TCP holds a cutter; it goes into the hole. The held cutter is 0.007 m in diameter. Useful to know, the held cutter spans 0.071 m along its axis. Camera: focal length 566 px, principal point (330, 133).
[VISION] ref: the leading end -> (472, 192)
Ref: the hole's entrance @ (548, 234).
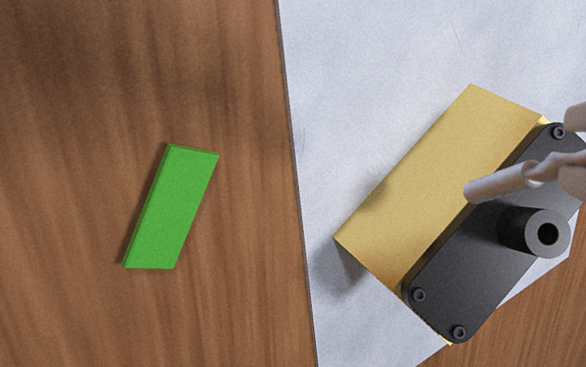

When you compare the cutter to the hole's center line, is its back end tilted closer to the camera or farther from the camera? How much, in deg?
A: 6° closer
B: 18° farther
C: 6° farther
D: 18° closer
C
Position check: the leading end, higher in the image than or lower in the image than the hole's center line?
higher
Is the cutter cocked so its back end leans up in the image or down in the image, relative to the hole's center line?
up
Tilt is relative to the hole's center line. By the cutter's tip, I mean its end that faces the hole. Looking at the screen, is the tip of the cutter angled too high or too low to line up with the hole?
Too low
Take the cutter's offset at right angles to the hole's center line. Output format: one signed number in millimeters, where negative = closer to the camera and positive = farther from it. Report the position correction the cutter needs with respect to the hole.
38.2
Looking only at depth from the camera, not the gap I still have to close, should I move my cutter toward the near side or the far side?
Toward the far side.
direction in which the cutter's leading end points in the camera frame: [-0.25, 0.25, 0.94]
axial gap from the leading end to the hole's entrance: 24.0 mm
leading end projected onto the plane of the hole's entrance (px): (446, 190)
